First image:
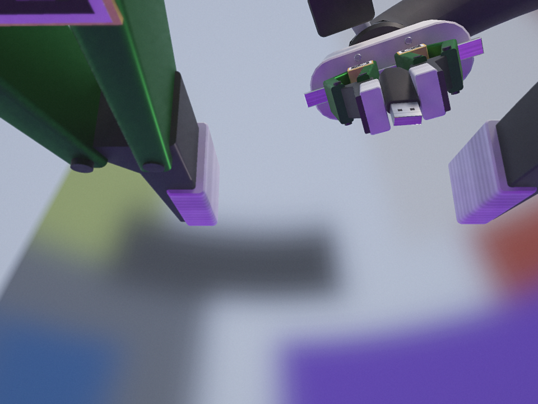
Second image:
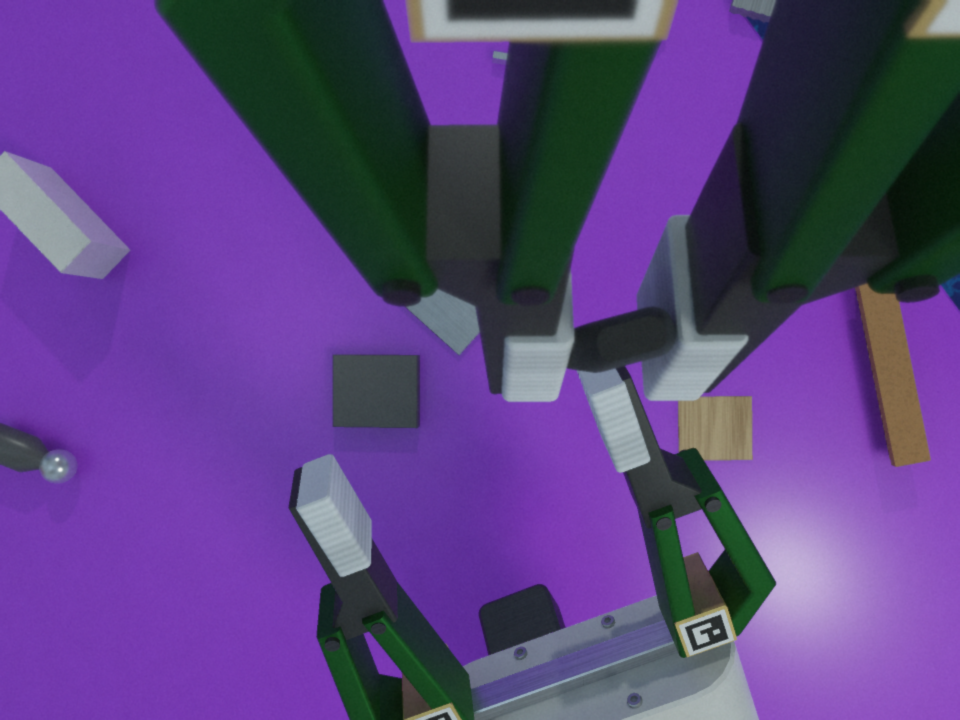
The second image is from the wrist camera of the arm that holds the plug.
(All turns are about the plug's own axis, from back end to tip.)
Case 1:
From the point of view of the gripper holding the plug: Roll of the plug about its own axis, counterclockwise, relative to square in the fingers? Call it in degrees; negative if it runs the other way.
15
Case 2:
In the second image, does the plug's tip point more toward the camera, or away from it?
Away
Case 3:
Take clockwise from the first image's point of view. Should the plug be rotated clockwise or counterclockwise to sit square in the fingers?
Counterclockwise
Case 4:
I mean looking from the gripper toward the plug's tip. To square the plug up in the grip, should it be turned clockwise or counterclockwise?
Clockwise
